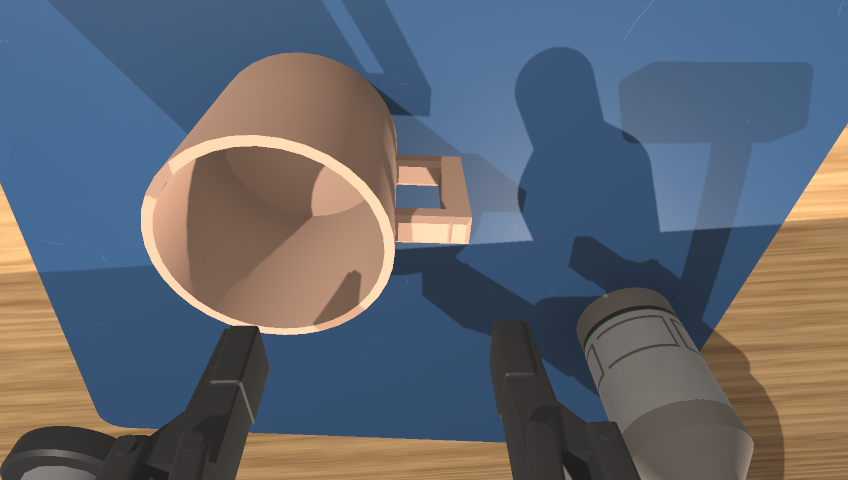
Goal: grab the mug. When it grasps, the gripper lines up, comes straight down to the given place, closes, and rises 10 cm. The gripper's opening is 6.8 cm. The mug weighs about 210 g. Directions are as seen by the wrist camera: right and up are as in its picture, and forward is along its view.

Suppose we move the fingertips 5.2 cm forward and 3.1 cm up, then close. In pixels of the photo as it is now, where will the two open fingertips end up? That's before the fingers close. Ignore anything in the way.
(306, 242) and (474, 239)

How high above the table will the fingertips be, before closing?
5.3 cm

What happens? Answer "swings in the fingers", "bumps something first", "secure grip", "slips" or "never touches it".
secure grip

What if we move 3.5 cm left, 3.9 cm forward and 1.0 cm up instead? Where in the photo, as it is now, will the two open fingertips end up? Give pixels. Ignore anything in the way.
(204, 299) and (385, 295)

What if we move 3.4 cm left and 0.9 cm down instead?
(151, 375) and (378, 369)

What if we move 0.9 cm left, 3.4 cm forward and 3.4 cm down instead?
(270, 419) and (455, 414)
